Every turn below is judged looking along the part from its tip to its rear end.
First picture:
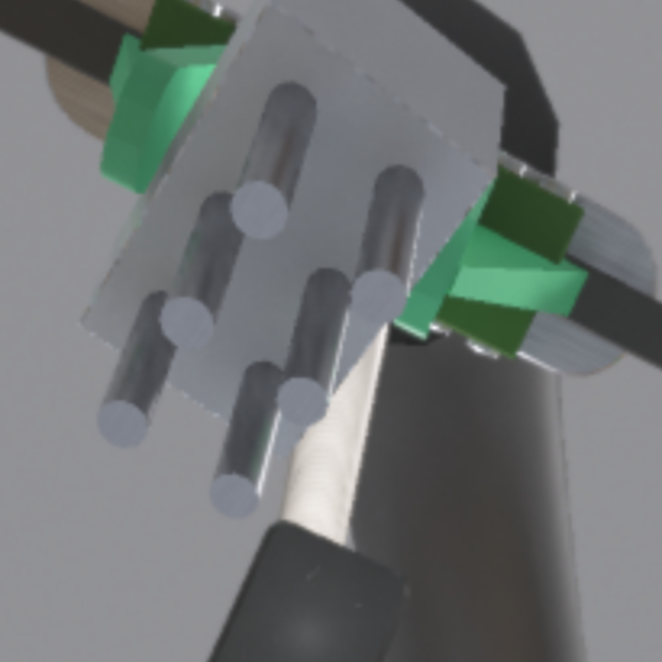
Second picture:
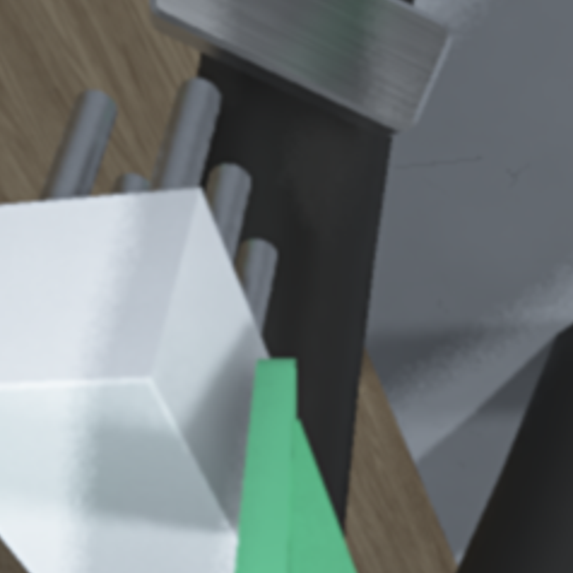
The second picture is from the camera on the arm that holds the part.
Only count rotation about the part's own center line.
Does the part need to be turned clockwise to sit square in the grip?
no
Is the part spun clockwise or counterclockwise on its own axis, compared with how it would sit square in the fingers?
clockwise
